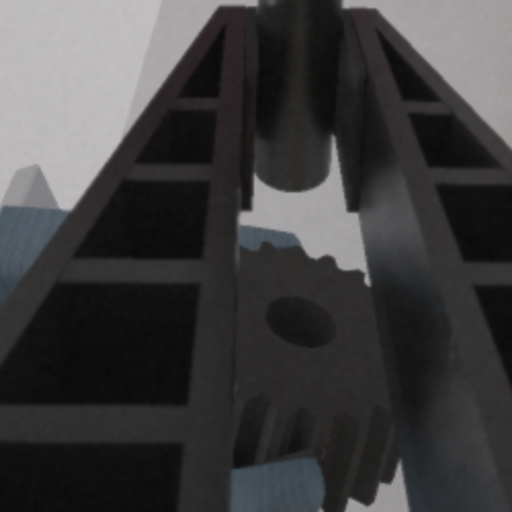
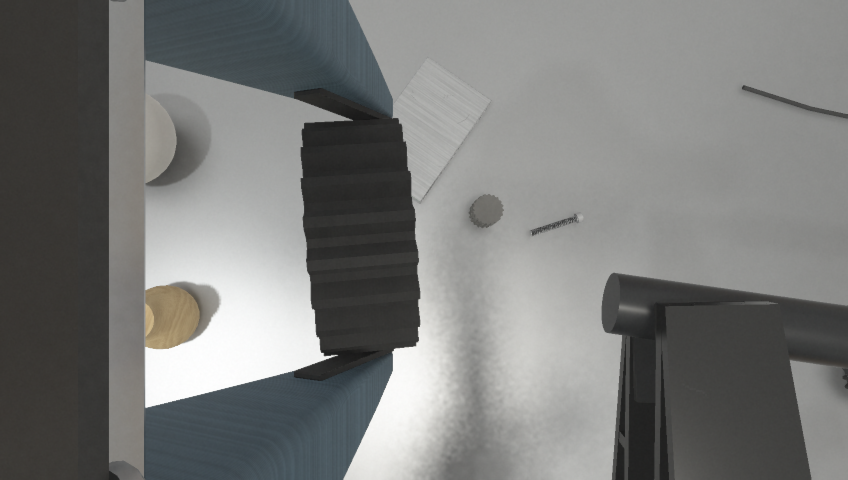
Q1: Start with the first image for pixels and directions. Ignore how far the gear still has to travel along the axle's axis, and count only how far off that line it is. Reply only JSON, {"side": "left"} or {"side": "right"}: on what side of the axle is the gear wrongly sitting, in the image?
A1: {"side": "right"}

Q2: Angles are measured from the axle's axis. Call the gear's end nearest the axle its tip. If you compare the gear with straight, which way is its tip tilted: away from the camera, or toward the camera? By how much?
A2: Away from the camera, 14 degrees

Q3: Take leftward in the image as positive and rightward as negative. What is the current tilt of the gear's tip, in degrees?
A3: -10°

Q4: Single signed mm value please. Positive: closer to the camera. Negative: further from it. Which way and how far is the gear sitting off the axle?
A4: -7.0
